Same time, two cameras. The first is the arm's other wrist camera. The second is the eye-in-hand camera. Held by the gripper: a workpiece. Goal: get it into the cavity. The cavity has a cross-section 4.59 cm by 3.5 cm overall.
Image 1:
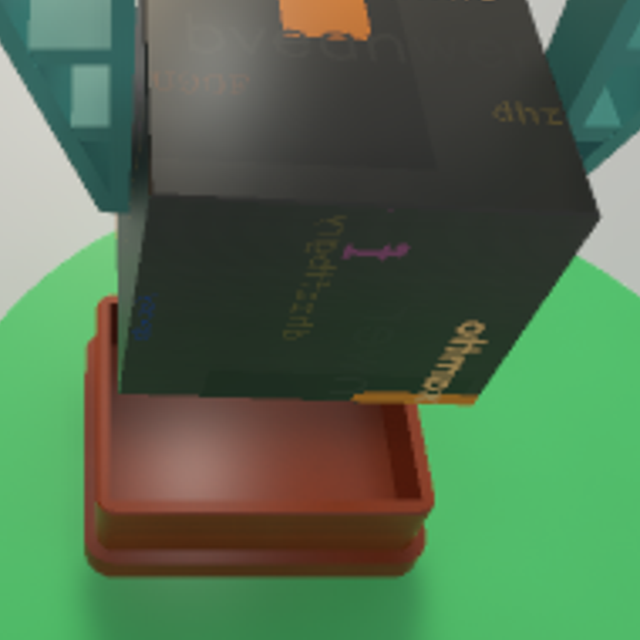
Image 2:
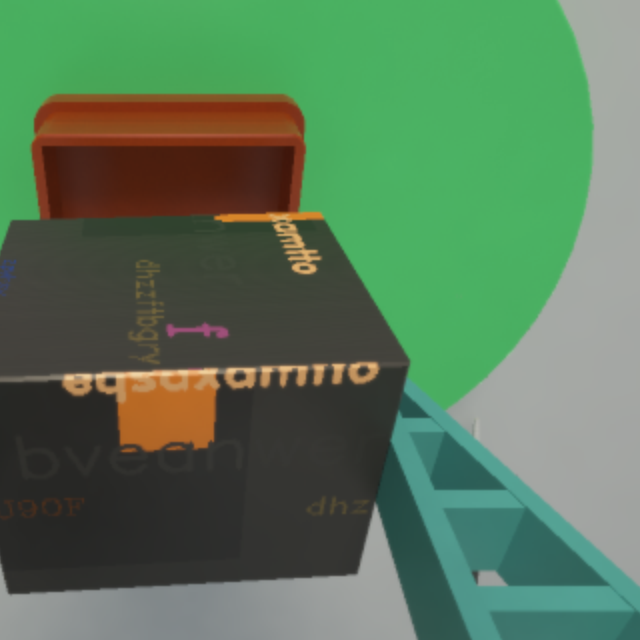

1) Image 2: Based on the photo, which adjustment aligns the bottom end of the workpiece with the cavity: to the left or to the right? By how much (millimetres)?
0.3 mm left
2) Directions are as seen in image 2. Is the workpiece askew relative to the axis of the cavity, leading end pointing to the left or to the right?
Left
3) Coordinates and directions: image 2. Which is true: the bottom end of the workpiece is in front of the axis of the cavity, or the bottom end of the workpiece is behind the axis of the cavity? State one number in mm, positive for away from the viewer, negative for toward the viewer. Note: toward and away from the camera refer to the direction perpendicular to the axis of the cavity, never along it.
+0.2
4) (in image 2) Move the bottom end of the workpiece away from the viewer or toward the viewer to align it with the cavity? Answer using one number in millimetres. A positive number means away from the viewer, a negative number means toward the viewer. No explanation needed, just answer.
-0.2
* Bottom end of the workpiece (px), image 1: (283, 290)
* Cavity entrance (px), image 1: (256, 396)
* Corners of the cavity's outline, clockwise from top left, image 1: (108, 303), (386, 303), (422, 500), (109, 500)
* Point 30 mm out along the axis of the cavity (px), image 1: (281, 285)
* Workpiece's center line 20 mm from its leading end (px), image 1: (316, 194)
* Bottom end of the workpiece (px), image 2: (168, 314)
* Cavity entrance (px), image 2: (169, 235)
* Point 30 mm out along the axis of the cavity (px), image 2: (166, 316)
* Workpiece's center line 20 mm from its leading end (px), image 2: (176, 392)
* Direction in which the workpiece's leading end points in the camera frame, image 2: [-0.07, -0.58, 0.81]
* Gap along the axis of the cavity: 29.2 mm
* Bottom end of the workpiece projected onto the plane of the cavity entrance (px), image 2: (170, 236)
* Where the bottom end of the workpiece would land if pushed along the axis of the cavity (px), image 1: (258, 397)
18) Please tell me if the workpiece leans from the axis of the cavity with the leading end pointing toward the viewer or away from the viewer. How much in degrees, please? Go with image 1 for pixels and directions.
1° toward
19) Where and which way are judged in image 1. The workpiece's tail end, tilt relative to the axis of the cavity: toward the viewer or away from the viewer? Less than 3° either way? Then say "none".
none
